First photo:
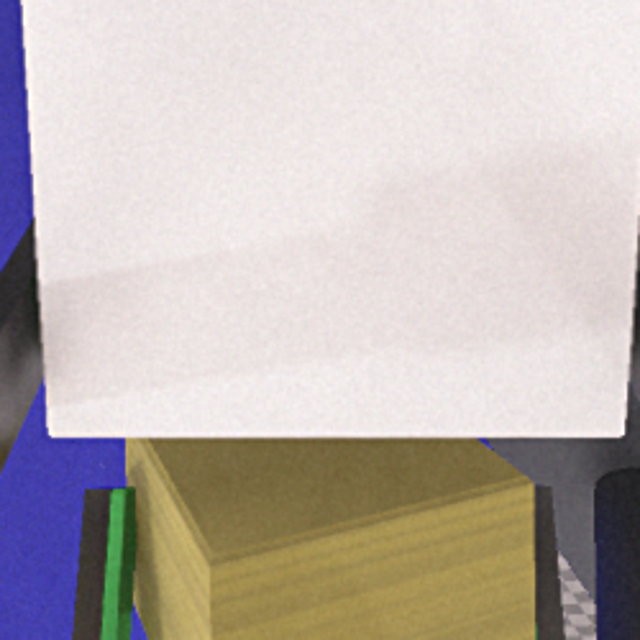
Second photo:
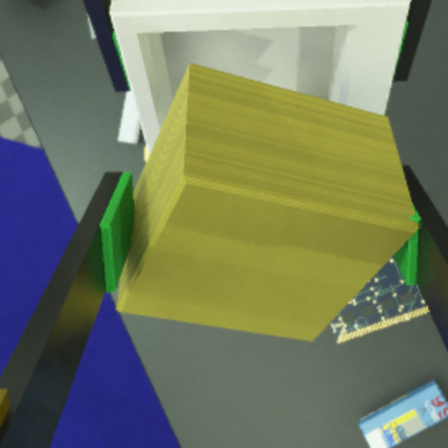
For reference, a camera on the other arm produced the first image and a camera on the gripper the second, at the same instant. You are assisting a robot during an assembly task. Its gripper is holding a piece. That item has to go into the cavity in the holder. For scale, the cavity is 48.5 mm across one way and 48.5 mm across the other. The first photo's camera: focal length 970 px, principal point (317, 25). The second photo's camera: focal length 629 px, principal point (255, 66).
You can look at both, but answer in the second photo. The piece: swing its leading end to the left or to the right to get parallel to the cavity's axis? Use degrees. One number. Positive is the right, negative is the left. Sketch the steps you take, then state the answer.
Leading end at (252, 156)
30 mm back along its center line: (258, 265)
If it were straight, that would be at (257, 276)
The difference has a component of 1.8 px to the right
At about 4.76 px/mm, that's 1.8 / 4.76 = 0.4 mm
Its rear end leans asin(0.4 / 30) = 1° that way, so its leading end points to the left
So: 1
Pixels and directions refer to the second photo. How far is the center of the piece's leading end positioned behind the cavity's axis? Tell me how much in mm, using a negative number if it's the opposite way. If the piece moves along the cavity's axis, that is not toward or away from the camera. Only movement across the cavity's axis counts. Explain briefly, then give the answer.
The second photo: leading end at (252, 156), cavity at (250, 96)
The first photo: leading end at (312, 439), cavity at (312, 308)
Let g be the gap along the axis, d the offset away from the second photo's camera, and s the offset to the right in the second photo
s ≈ 0.0 mm
In the second photo it looks 14.5 mm out along the axis: 0.79 g + 0.61 d = 14.5
In the first photo it looks 19.3 mm out along the axis: 0.89 g - 0.46 d = 19.3
Solving: g = 20.3 mm, d = -2.6 mm
So: -2.6
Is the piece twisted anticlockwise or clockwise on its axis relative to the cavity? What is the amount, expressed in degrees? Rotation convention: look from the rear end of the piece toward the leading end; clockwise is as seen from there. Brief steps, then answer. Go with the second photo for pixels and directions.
Across its leading end, its midline runs from (161, 134) to (337, 176)
Matched to the cavity, that would run from (158, 160) to (347, 151)
So it's rolled about 24° clockwise
So: 24 degrees clockwise
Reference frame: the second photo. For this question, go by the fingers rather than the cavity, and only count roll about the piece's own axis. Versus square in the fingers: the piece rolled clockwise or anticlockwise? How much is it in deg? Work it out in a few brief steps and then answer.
Across its leading end, its midline runs from (161, 134) to (337, 176)
Square in the fingers, that would run from (157, 159) to (346, 152)
So it's rolled about 22° clockwise
So: 22 degrees clockwise
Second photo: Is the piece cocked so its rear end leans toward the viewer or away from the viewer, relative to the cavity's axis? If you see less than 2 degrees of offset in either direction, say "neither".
Toward
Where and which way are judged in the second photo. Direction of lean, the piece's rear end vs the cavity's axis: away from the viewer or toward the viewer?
Toward
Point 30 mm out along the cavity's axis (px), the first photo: (312, 483)
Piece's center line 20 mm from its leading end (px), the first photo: (314, 566)
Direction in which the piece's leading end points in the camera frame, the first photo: [-0.01, -1.00, -0.04]
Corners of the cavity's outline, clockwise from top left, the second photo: (146, 38), (349, 30), (334, 142), (171, 149)
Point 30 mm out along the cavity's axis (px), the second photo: (254, 196)
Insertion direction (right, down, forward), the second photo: [-0.03, -0.76, 0.65]
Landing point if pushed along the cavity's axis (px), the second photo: (250, 90)
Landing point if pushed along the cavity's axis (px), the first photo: (312, 317)
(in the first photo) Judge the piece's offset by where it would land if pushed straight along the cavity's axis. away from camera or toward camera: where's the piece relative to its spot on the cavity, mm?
toward camera, 2.7 mm
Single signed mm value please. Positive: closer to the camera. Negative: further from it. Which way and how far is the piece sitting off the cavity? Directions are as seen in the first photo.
2.7
